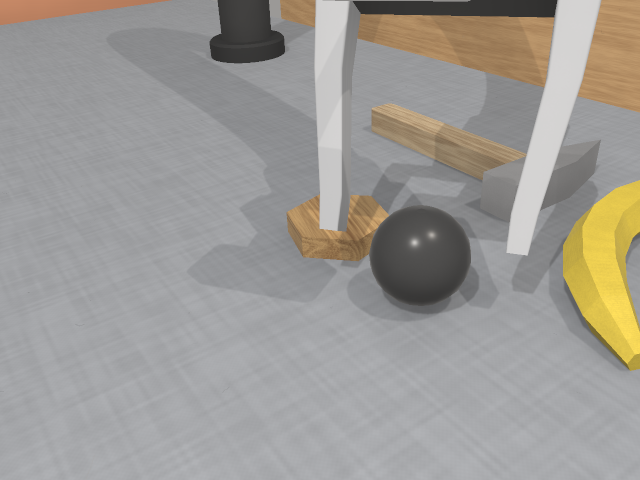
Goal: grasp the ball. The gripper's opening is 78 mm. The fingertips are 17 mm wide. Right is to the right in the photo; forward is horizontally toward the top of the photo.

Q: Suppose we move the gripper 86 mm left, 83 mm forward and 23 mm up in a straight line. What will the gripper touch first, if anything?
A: The ball
